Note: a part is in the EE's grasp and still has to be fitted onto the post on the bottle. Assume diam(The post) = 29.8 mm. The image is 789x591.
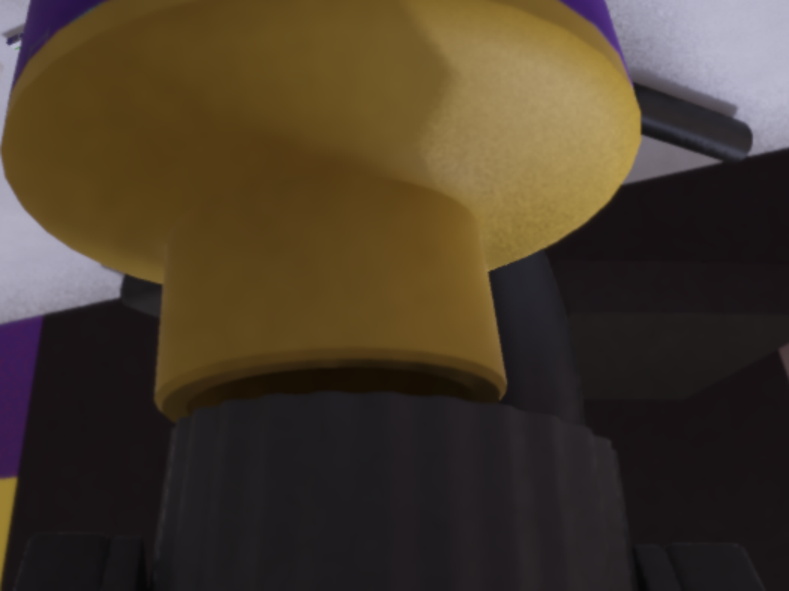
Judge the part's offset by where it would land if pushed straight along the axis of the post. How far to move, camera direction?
2.9 mm toward the camera.
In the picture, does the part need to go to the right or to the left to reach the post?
It needs to go to the left.
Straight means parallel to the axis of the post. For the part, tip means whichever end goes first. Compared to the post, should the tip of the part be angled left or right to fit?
Left.
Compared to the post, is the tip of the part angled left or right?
Right.
